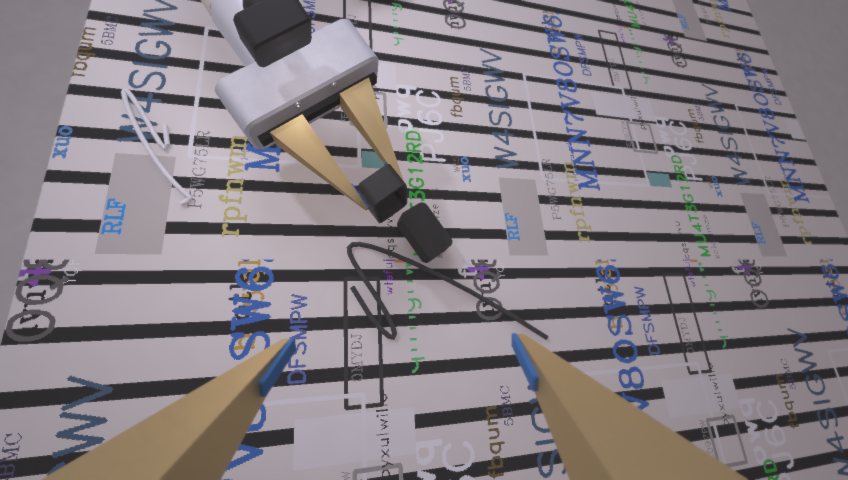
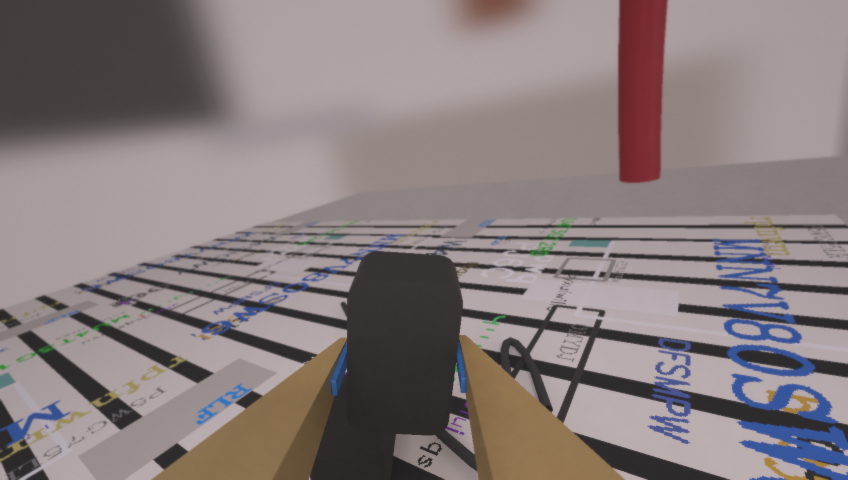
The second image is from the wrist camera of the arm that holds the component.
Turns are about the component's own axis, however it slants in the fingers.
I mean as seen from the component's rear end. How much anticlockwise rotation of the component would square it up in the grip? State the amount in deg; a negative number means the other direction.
5
